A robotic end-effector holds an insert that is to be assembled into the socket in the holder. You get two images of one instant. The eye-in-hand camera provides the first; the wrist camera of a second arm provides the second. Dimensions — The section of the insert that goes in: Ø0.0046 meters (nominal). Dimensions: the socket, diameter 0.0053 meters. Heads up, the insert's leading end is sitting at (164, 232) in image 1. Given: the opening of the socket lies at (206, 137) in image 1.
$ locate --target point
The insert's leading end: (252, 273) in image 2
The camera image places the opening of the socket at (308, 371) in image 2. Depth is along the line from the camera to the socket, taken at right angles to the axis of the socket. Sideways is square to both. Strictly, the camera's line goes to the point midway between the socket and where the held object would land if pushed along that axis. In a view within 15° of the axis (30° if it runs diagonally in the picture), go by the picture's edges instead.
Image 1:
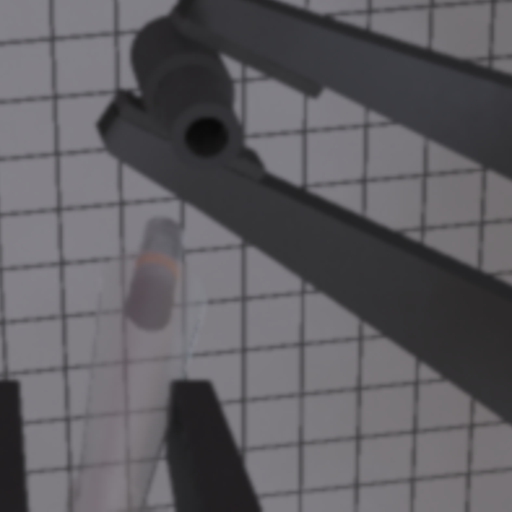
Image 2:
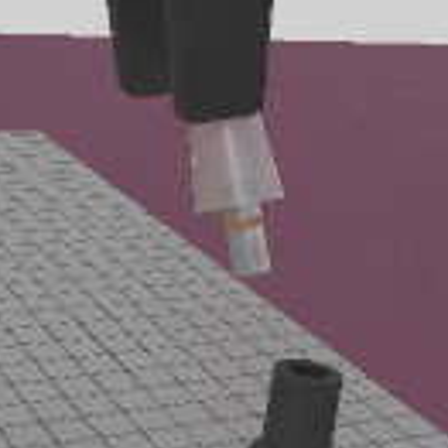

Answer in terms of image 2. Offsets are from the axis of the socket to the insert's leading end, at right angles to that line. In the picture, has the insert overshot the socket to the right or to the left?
It has overshot to the left.

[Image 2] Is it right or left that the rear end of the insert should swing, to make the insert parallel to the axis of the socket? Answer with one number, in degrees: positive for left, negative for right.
-20.1

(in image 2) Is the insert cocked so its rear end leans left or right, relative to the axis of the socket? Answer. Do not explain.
Left

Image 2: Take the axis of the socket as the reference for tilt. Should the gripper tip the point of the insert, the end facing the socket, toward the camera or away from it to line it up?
Away from it

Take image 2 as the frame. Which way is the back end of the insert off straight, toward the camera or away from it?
Away from the camera, by 8.7°.

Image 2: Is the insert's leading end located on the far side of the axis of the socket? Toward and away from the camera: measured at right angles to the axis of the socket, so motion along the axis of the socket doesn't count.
Yes
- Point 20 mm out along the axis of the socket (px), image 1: (246, 232)
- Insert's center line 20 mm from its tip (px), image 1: (133, 381)
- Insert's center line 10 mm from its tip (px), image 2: (237, 193)
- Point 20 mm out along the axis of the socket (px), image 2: (334, 209)
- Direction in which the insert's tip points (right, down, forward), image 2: [0.19, 0.98, -0.12]
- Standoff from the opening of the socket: 10.0 mm
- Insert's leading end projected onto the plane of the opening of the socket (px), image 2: (240, 352)
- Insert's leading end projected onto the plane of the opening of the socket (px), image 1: (149, 184)

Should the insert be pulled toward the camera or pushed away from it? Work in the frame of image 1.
pulled

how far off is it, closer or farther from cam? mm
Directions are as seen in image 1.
farther, 3.4 mm

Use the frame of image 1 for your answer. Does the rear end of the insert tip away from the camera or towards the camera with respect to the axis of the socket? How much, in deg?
Away, 6.5°

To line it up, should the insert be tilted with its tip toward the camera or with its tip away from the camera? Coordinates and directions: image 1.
Tilt it 6.5° with its tip away from the camera.
